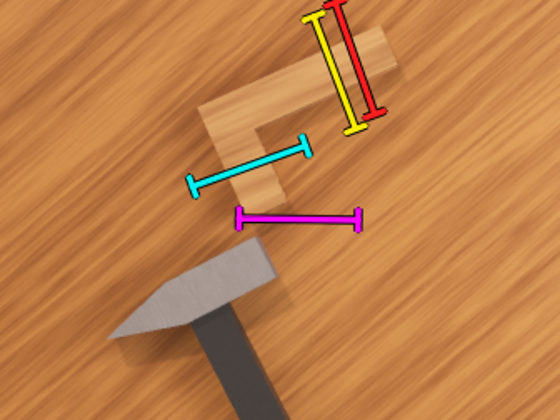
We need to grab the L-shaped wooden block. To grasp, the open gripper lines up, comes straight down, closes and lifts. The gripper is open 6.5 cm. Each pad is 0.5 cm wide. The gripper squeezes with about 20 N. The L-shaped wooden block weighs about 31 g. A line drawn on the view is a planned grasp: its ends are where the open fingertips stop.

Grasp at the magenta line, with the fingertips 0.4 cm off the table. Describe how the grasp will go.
A finger catches its edge, and pushes it aside.
